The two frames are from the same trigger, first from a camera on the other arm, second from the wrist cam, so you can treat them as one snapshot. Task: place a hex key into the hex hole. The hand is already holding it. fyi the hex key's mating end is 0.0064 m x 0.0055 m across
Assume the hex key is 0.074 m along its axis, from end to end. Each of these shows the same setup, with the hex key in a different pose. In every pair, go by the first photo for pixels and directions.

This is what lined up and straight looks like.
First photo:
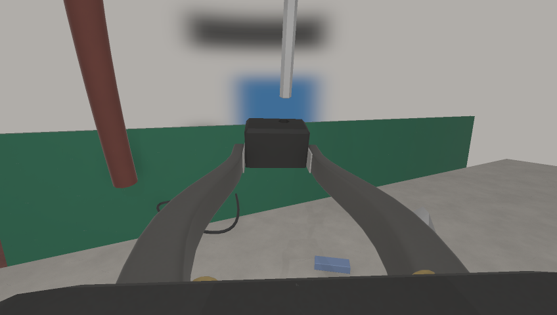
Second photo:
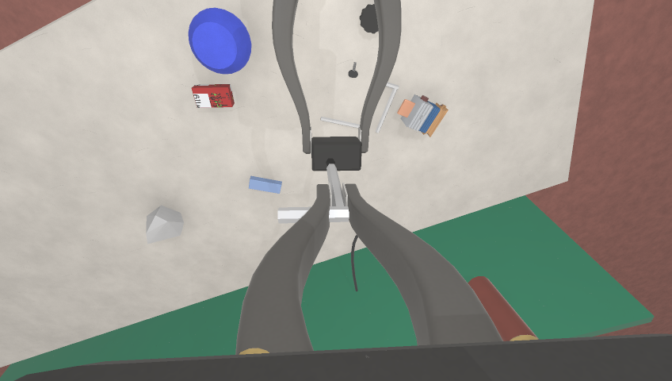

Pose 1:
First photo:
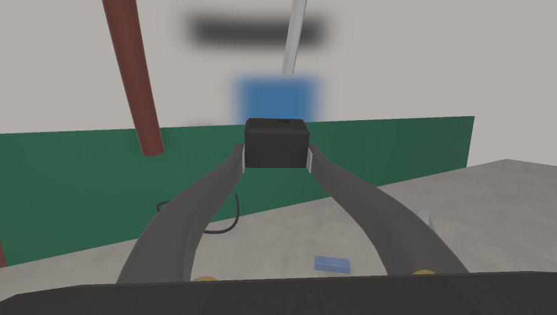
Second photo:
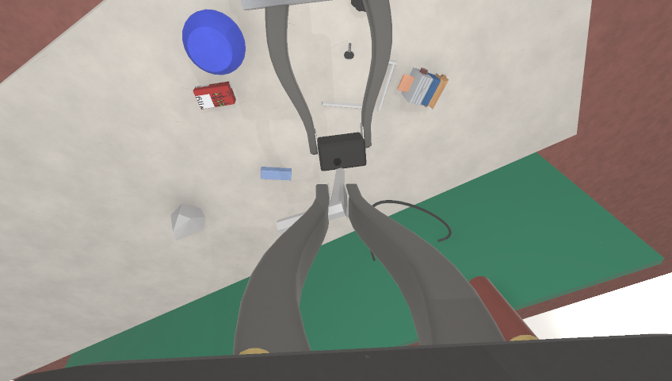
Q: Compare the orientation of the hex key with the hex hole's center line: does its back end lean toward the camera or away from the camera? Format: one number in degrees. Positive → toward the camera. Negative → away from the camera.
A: 10
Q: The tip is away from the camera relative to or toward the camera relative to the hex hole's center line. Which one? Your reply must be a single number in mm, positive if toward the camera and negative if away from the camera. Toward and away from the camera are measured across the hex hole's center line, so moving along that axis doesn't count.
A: 2.6

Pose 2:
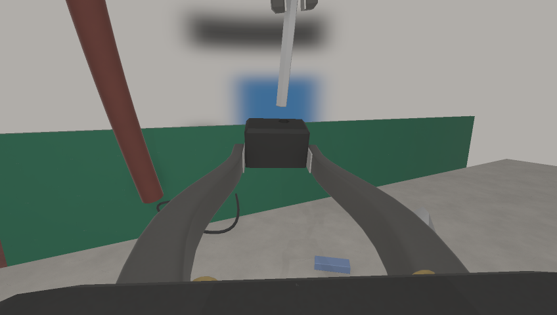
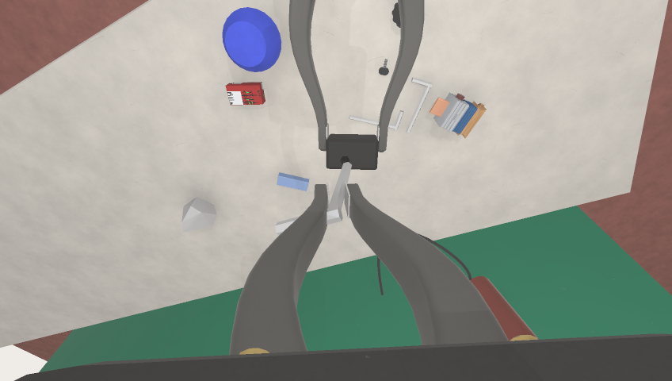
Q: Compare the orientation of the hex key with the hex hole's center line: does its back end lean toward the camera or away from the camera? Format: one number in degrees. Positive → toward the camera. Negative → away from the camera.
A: -2
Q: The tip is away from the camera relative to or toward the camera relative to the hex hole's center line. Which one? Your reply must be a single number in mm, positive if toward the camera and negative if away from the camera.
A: -1.4

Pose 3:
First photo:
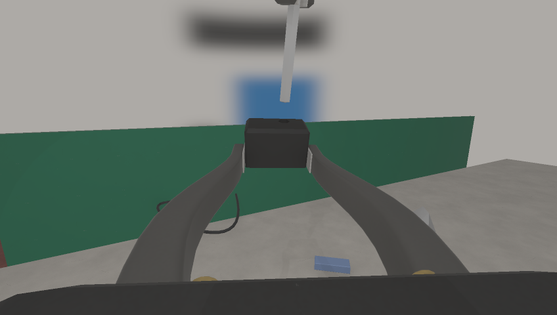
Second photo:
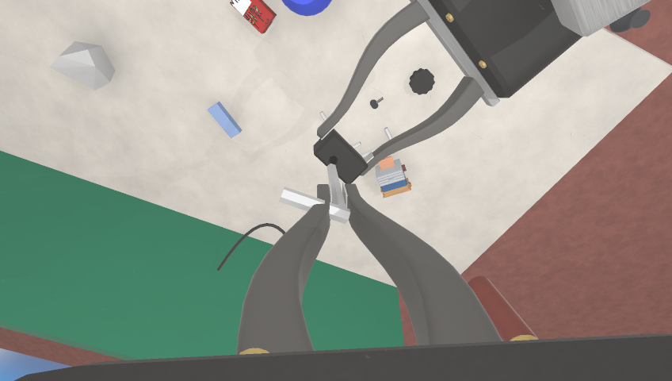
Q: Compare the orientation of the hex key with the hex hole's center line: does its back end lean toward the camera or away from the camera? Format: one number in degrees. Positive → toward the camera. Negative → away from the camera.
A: 0
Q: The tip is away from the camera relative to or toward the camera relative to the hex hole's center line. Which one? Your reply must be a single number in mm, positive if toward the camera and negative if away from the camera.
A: -3.0

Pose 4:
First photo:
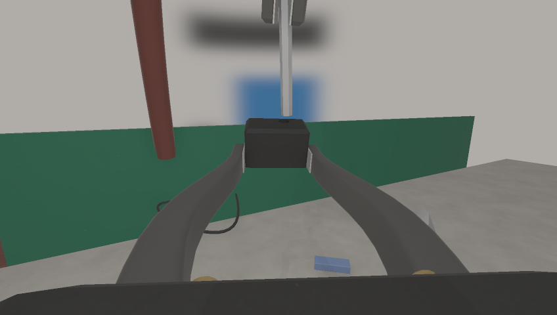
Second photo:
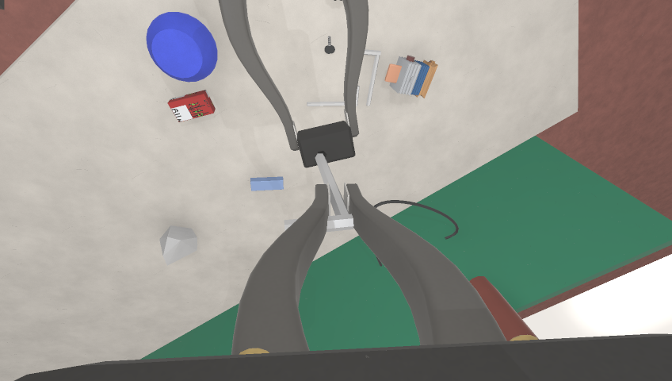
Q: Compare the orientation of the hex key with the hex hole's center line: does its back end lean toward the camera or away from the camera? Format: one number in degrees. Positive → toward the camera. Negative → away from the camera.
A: -6
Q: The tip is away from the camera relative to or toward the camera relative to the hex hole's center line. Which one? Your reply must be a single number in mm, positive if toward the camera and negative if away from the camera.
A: -0.2

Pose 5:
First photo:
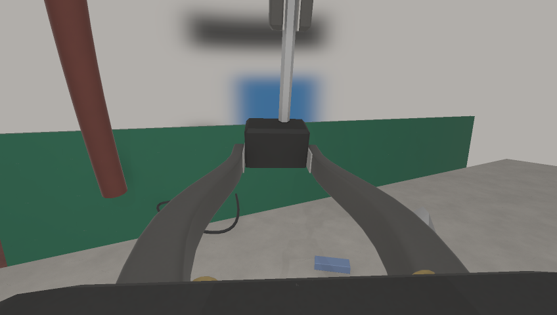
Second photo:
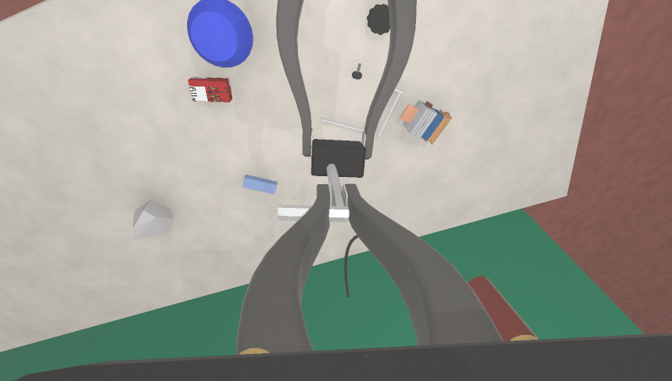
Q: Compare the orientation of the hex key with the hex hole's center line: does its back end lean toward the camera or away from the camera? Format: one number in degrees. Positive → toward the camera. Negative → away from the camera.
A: 0
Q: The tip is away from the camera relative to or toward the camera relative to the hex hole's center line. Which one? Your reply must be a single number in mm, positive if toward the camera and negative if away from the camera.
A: 0.0
